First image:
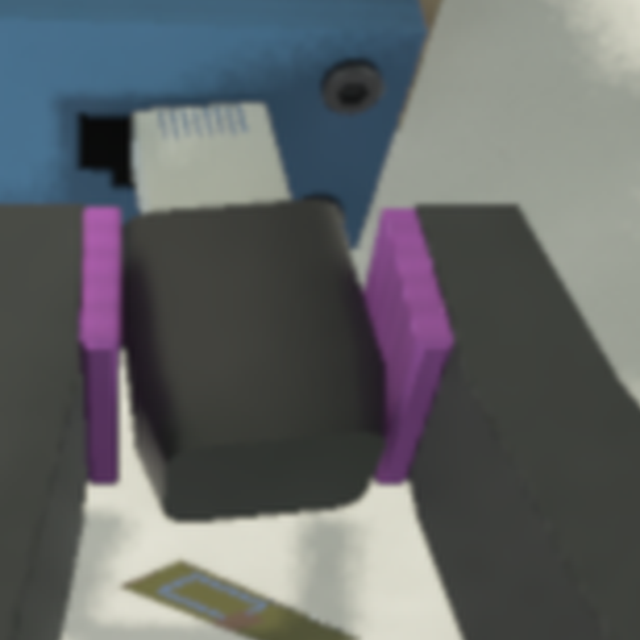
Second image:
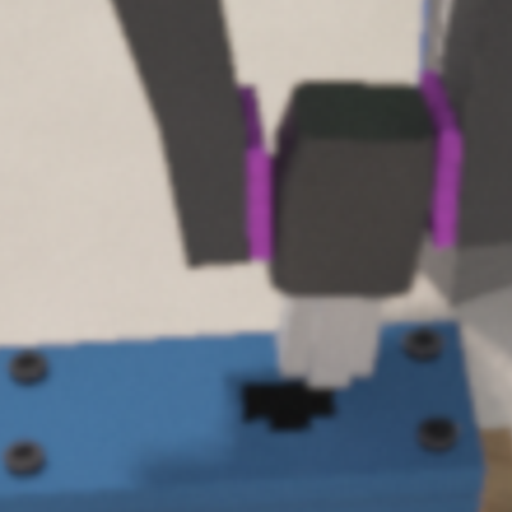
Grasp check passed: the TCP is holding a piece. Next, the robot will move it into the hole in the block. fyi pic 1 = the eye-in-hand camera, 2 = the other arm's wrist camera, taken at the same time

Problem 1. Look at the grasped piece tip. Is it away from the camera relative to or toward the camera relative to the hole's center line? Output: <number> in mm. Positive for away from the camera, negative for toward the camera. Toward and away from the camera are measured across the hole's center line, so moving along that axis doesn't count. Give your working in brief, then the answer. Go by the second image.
The second image: tip at [323, 358], hole at [288, 400]
The first image: tip at [196, 134], hole at [141, 144]
Let g be the gap along the axis, d the offset away from the second image's camera, and s the offset to the right in the second image
s ≈ 4.6 mm
In the second image it looks 5.2 mm out along the axis: 0.72 g + 0.69 d - 0.01 s = 5.2
In the first image it looks -0.9 mm out along the axis: 0.68 g - 0.73 d + 0.09 s = -0.9
Solving: g = 2.9 mm, d = 4.5 mm
So: 4.5

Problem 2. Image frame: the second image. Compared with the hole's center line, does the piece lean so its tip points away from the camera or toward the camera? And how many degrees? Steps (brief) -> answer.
If it were straight, the piece would be seen about 48° from end-on
It's seen about 49° from end-on
Its rear end leans 49 - 48 = 1° away from the camera, so its tip points toward the camera
So: toward, 1°

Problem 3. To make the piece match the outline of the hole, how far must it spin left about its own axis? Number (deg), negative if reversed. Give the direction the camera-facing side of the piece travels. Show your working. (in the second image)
Across its tip, its midline runs from [279, 358] to [366, 358]
Matched to the hole, that would run from [279, 357] to [367, 359]
So it's rolled about 2° right
So: 2
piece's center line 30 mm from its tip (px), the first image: [255, 408]
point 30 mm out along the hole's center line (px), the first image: [142, 405]
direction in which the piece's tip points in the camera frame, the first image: [-0.11, -0.81, 0.58]
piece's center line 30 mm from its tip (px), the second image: [354, 158]
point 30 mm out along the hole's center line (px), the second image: [285, 206]
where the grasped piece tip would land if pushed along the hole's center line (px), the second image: [322, 375]
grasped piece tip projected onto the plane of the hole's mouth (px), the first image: [195, 112]
